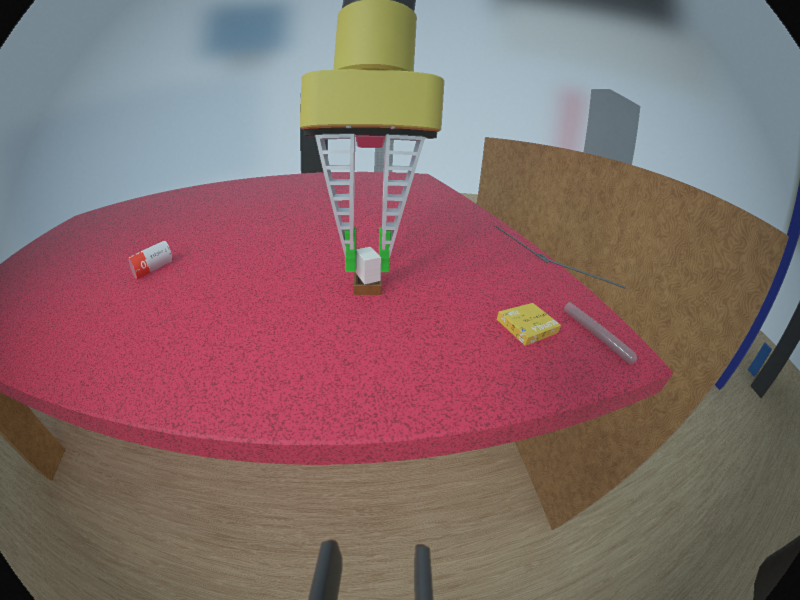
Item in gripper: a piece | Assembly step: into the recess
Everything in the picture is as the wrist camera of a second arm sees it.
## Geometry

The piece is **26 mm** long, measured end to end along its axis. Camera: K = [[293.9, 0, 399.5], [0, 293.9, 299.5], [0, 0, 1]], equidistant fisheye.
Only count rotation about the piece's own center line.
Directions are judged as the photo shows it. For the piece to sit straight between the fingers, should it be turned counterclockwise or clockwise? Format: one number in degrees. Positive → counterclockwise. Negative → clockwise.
-23
